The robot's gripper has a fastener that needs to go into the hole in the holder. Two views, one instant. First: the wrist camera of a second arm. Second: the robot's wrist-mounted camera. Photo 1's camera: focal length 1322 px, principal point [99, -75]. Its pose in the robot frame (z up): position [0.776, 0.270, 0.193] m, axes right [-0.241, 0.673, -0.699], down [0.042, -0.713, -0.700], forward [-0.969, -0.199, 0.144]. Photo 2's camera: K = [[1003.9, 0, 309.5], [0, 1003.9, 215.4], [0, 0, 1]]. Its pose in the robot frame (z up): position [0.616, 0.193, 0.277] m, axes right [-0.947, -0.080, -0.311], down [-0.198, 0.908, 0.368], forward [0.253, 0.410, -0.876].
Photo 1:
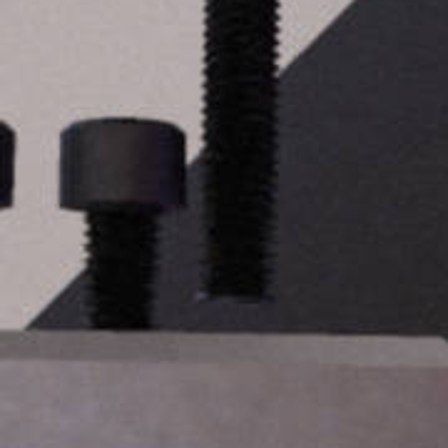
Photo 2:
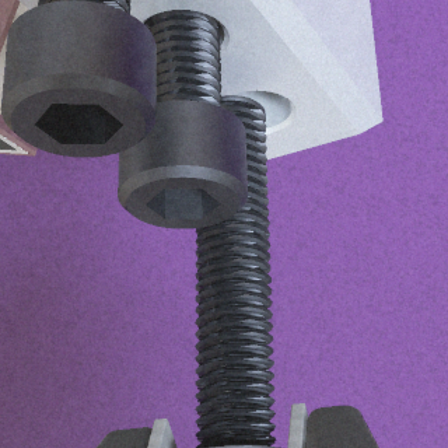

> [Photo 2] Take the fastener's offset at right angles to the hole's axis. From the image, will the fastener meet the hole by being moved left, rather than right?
No

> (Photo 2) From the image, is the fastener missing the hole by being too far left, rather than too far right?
Yes

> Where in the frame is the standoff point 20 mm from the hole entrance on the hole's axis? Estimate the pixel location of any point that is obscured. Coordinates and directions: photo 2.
[261, 269]

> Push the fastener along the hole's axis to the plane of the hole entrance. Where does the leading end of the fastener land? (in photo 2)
[230, 90]

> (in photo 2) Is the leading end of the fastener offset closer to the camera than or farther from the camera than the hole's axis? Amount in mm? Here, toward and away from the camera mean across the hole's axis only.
5.2 mm closer

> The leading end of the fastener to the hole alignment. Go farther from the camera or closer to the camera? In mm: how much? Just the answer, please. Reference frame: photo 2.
5.2 mm farther

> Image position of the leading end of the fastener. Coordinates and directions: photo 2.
[231, 111]

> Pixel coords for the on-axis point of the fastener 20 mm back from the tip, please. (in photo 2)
[233, 280]

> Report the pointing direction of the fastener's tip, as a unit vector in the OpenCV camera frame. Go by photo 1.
[-0.05, 0.96, -0.28]

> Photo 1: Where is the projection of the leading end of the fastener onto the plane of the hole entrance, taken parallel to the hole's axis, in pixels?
[237, 336]

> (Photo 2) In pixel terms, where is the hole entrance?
[254, 113]

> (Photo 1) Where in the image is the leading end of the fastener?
[236, 303]

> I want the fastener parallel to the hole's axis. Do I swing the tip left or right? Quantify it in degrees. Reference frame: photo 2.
0.8° left

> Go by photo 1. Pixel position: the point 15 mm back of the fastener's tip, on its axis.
[239, 142]

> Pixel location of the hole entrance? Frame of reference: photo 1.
[299, 337]

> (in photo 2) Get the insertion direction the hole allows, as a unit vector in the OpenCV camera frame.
[-0.06, -0.89, 0.44]

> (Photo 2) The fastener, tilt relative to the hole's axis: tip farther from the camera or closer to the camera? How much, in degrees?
2.4° closer

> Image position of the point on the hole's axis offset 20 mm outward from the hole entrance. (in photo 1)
[293, 123]

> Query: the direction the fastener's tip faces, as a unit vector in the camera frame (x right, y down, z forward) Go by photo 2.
[-0.04, -0.91, 0.41]

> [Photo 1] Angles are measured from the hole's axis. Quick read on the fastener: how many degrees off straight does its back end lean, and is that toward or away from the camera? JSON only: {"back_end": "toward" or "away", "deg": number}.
{"back_end": "toward", "deg": 1.6}

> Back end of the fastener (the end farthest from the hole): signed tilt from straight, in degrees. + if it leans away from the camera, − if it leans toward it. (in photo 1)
-1.6°
